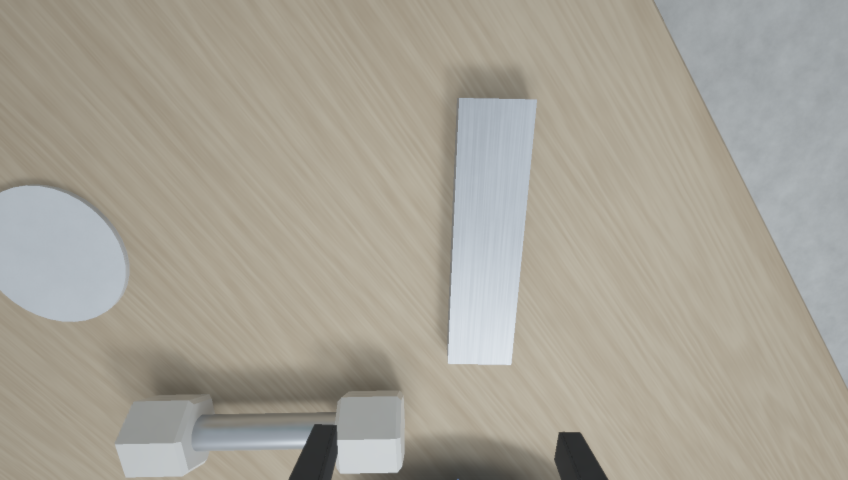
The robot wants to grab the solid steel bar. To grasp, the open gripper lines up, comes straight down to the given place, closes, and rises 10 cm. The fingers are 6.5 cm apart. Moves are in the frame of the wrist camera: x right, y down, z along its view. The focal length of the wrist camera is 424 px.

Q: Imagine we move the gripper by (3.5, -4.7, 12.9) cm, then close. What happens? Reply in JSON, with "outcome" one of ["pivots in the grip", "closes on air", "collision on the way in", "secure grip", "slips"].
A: {"outcome": "closes on air"}

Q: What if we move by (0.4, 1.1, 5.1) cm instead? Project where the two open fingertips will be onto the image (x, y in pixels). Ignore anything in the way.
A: (371, 406) and (526, 411)

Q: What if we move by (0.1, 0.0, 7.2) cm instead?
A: (371, 366) and (510, 371)
